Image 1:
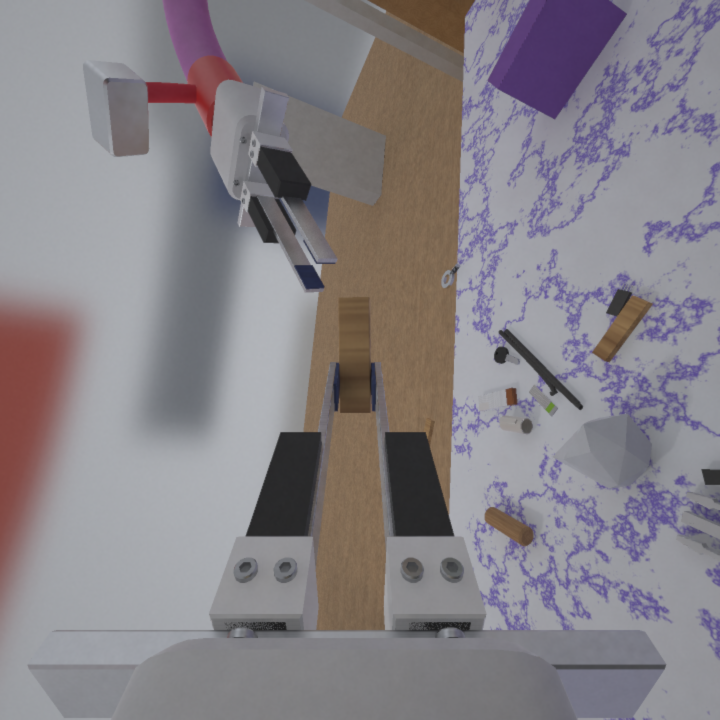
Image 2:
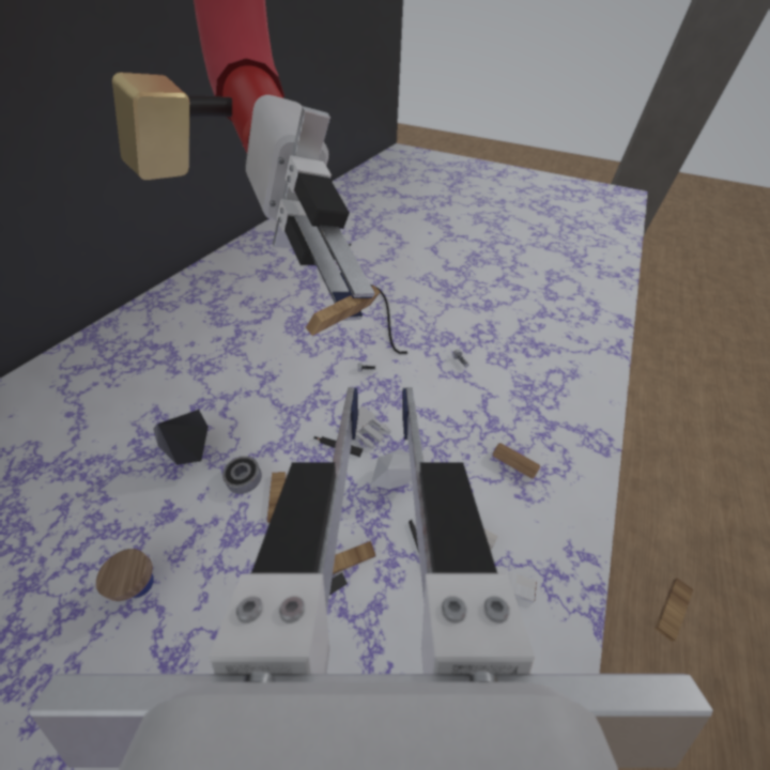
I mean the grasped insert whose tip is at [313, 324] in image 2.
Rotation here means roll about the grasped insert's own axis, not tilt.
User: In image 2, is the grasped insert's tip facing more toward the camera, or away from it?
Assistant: Toward
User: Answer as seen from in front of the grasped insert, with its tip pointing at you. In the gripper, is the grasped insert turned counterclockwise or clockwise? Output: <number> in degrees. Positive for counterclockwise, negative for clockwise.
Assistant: -8
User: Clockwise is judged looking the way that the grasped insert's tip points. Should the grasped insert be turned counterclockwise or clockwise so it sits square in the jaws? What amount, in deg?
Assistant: 8 degrees clockwise
